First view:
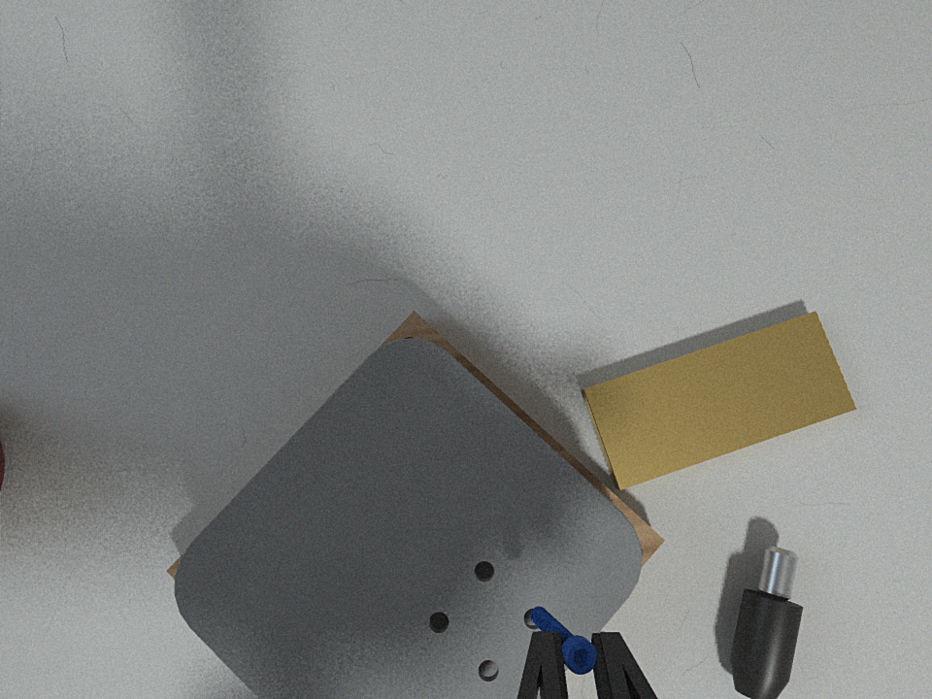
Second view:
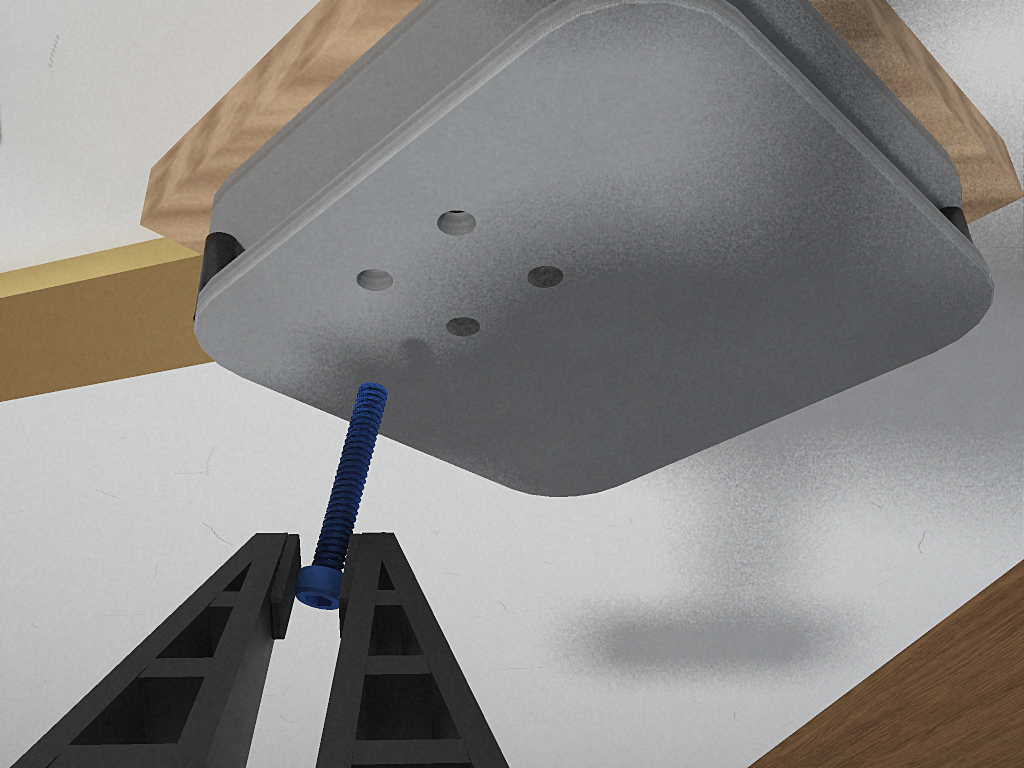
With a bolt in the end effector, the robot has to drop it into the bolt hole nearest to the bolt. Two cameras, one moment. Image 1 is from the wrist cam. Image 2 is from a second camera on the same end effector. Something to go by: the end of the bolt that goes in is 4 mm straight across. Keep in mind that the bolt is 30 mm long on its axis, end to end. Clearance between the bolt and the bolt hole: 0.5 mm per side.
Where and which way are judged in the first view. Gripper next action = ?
Swing the bolt's rear end 10.0 degrees left, pivoting on its tip. Move the bolt 4.3 mm down in the image. Then guide it straight in.
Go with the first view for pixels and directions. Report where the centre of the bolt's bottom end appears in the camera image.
(538, 614)
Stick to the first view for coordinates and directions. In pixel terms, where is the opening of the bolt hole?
(533, 618)
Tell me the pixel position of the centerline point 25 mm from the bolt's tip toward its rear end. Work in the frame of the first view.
(573, 649)
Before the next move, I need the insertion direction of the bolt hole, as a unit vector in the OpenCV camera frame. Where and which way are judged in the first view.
[0.01, 0.14, 0.99]
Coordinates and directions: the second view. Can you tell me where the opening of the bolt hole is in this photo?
(374, 280)
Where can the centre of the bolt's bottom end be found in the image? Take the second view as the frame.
(373, 389)
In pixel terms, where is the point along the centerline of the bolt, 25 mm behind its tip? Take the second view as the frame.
(328, 562)
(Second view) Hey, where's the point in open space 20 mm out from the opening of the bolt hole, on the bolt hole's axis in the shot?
(368, 406)
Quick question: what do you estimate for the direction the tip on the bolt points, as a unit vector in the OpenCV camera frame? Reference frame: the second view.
[0.15, -0.83, 0.54]
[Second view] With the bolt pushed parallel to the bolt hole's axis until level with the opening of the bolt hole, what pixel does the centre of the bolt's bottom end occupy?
(378, 298)
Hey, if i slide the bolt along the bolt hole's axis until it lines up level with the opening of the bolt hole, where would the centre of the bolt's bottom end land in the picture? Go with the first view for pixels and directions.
(532, 600)
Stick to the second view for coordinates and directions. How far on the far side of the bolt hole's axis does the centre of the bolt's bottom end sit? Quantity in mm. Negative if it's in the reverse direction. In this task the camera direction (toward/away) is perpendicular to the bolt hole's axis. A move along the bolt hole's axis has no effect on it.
+4.3
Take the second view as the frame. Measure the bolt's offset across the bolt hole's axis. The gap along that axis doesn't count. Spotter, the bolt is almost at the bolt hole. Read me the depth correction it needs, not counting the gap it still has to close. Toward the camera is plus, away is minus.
+4.3 mm
